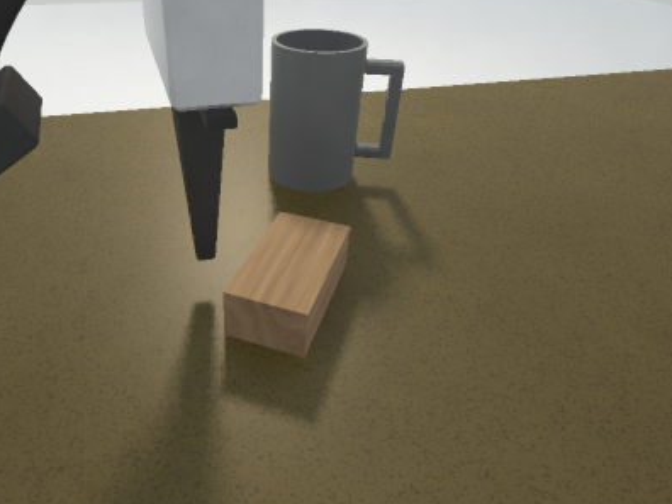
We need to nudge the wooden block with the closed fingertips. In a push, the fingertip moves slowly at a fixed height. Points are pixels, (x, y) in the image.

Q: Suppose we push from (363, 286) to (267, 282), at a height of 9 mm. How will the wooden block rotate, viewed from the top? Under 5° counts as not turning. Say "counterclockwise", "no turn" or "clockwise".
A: counterclockwise
